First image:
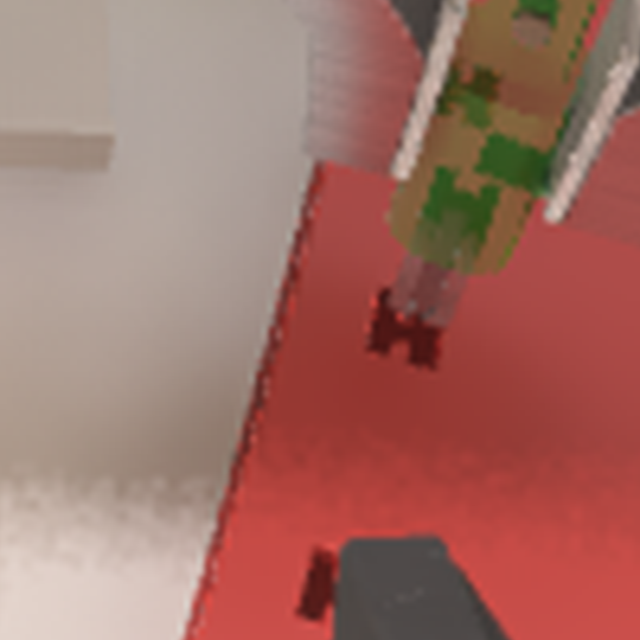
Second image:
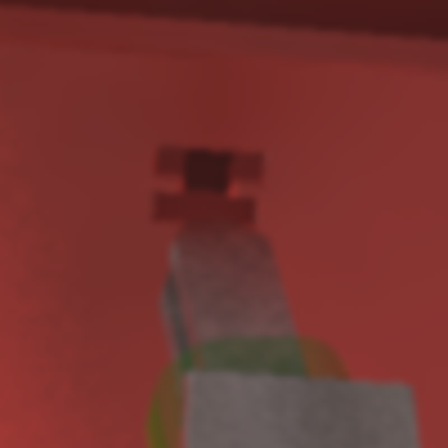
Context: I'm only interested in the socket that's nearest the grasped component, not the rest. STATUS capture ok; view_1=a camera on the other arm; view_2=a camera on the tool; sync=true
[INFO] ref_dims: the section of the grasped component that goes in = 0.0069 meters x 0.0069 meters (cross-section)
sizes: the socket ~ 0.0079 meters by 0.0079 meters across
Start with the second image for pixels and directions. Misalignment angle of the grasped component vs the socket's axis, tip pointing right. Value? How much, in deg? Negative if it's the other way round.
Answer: -11.4
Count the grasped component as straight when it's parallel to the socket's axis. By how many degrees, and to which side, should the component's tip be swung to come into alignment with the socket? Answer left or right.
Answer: 11.4 degrees, right
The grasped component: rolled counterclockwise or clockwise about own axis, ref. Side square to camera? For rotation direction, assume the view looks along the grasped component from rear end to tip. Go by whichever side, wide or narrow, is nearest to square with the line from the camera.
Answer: clockwise
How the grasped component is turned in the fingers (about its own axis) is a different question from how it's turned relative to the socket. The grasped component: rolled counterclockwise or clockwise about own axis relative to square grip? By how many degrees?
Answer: clockwise, 5.8°
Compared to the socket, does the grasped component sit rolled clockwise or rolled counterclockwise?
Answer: clockwise
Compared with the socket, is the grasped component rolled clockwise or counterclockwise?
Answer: clockwise
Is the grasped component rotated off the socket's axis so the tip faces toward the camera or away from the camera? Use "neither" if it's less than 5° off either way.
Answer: neither
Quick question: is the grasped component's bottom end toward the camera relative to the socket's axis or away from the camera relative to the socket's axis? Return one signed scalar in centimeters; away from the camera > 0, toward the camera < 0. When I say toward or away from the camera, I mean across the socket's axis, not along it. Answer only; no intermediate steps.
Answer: 0.00
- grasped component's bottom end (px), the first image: (419, 308)
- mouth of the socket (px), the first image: (408, 327)
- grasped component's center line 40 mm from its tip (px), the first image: (518, 58)
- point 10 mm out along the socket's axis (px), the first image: (430, 289)
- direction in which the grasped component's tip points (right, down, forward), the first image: [-0.05, 0.58, 0.81]
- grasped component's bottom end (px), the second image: (205, 238)
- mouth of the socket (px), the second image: (207, 189)
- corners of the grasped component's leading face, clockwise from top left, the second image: (186, 220), (232, 221), (223, 254), (178, 254)
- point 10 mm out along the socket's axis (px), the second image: (203, 288)
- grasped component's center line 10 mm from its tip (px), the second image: (230, 338)
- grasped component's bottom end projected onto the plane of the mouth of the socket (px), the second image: (207, 188)
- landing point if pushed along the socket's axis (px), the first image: (407, 327)
